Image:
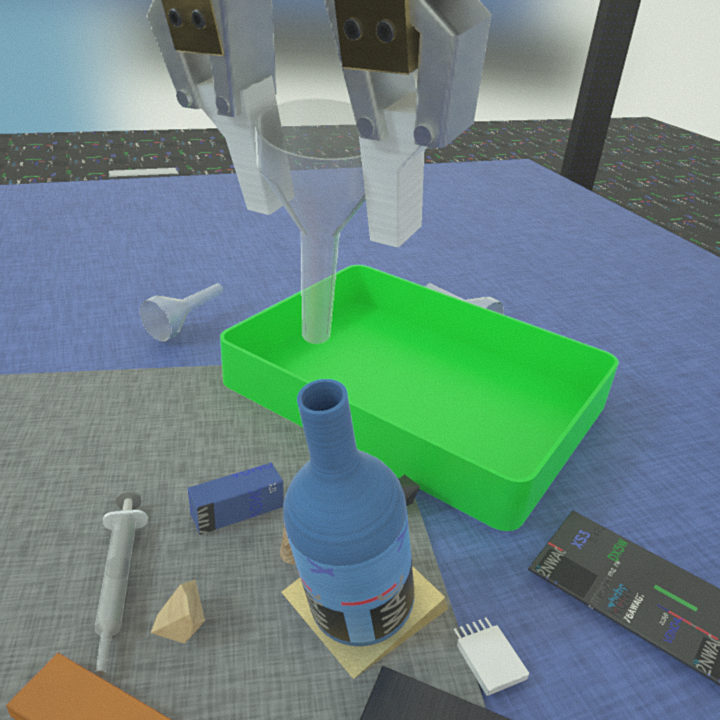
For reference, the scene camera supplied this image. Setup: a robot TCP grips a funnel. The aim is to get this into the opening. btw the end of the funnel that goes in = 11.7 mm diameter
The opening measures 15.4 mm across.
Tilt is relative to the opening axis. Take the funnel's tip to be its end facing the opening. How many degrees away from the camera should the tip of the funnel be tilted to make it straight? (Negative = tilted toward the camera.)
-6°
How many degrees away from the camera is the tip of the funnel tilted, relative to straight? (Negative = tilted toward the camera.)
6°
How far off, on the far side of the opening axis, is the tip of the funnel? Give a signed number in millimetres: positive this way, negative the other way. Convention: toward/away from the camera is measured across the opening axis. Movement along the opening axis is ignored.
2.5
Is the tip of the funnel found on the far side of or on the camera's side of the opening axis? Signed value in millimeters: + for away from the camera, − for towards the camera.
2.5
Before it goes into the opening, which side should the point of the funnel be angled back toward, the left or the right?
It should be angled back toward the right.
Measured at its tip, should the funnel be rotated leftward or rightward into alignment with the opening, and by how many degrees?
Rightward, 9°
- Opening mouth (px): (322, 396)
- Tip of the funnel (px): (316, 334)
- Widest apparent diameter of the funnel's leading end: 27 px
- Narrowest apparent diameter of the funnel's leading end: 18 px
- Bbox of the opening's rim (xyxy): [301, 381, 343, 411]
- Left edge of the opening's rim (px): (301, 400)
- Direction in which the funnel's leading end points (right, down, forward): [-0.07, 0.71, 0.70]
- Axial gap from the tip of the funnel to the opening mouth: 26.3 mm
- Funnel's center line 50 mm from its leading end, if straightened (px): (290, 200)
